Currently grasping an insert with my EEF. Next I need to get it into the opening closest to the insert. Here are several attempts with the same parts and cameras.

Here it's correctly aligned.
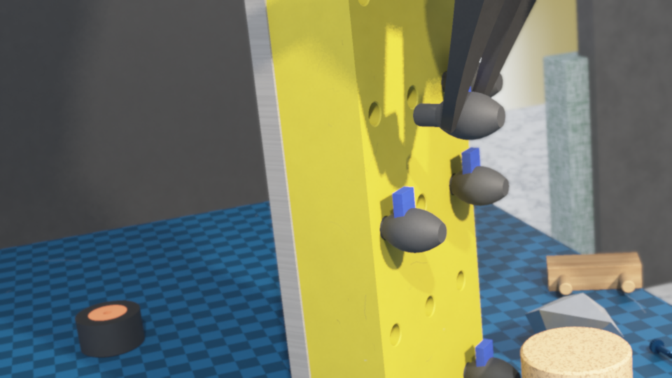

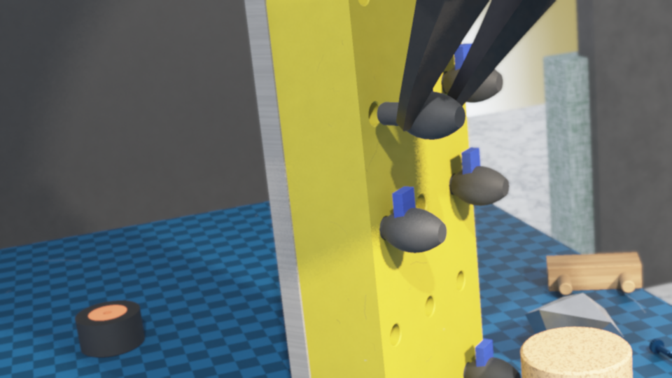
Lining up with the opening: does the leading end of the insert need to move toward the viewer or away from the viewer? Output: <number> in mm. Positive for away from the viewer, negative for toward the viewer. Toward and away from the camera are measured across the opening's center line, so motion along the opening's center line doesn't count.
+4.8
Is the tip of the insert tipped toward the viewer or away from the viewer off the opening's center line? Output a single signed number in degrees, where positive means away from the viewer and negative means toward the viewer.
+5
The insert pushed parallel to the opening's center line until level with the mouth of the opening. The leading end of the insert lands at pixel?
x=368, y=113
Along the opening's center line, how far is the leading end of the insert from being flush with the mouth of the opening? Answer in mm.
5.8 mm

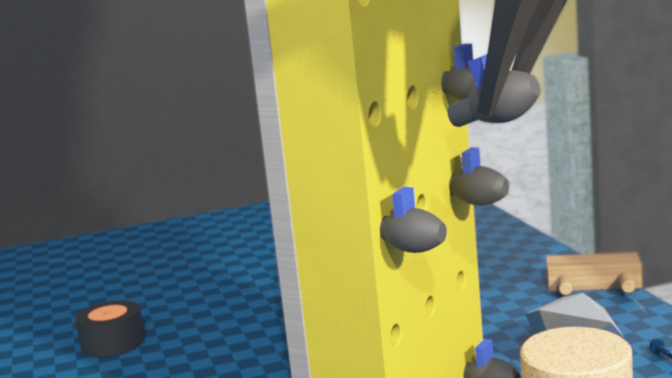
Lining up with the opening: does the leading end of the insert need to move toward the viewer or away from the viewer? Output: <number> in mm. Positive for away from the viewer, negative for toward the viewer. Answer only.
+5.2
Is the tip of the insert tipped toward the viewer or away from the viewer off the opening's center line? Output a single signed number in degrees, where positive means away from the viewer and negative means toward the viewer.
+4
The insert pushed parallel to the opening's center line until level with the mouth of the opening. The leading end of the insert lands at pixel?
x=367, y=115
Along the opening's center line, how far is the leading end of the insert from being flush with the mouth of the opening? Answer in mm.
33.0 mm

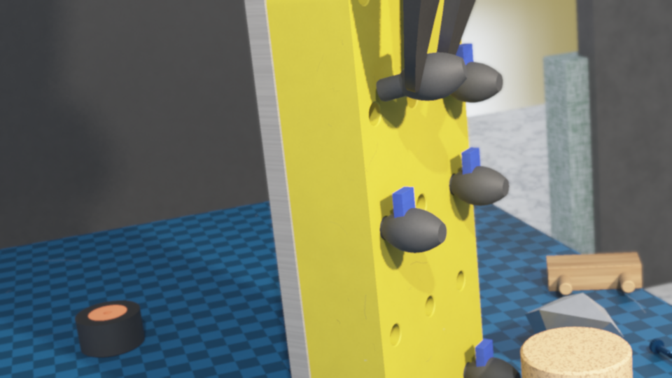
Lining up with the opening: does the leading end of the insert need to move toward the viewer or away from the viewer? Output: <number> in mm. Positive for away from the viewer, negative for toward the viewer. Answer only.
+1.6
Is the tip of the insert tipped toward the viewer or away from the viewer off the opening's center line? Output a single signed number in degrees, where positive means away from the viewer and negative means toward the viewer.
-14
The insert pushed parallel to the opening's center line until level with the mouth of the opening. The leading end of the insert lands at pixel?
x=373, y=91
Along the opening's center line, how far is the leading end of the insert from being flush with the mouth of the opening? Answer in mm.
2.7 mm
